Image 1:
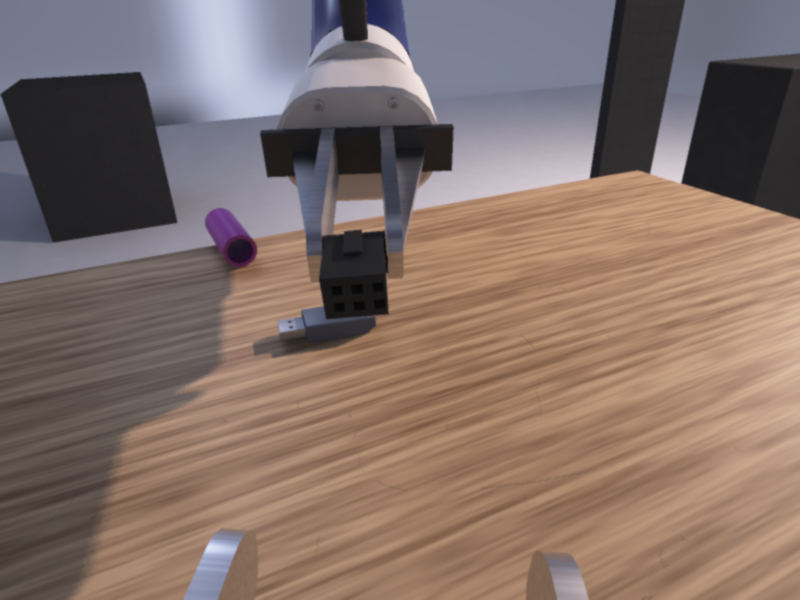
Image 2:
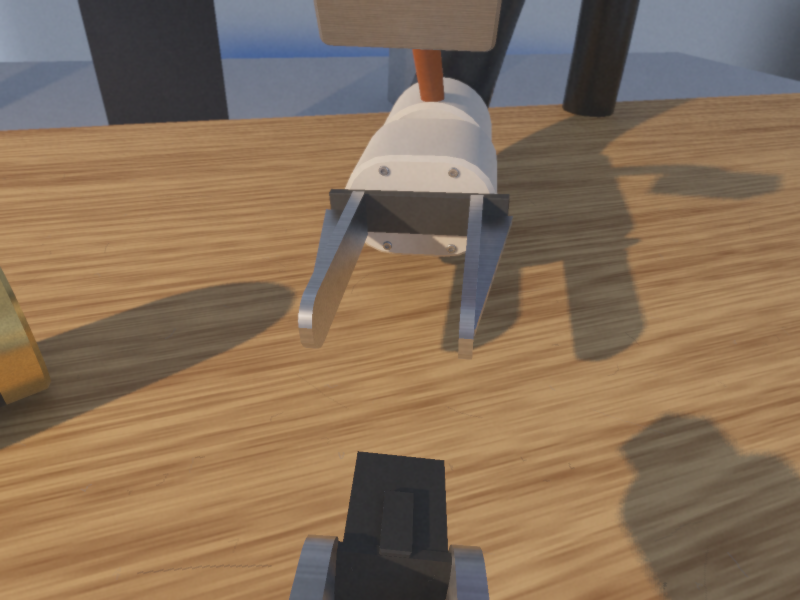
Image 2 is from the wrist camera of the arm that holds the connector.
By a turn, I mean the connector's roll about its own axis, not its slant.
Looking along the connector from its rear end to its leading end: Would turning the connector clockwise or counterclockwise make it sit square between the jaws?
counterclockwise

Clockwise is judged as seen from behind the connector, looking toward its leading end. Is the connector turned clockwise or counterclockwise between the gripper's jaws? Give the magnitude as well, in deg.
clockwise, 2.7 degrees
